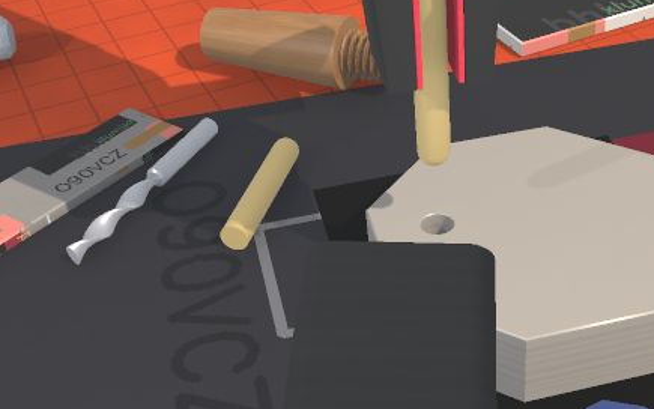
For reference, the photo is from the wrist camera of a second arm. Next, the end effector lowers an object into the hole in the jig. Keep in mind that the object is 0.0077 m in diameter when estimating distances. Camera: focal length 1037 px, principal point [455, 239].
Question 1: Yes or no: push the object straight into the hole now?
Yes. It's lined up and straight, so slide it straight in.
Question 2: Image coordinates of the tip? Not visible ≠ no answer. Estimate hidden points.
[434, 162]
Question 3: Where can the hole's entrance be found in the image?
[437, 223]
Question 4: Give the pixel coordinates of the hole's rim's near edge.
[437, 233]
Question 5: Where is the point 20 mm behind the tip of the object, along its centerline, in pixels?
[431, 86]
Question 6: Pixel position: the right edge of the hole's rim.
[454, 222]
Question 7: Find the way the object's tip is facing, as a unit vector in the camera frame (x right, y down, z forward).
[0.02, 0.79, 0.62]
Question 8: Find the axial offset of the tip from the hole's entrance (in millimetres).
17.6
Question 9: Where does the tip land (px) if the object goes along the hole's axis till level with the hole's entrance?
[437, 223]
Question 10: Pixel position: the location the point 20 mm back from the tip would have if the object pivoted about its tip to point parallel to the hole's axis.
[431, 86]
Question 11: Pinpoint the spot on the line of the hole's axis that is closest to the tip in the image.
[434, 162]
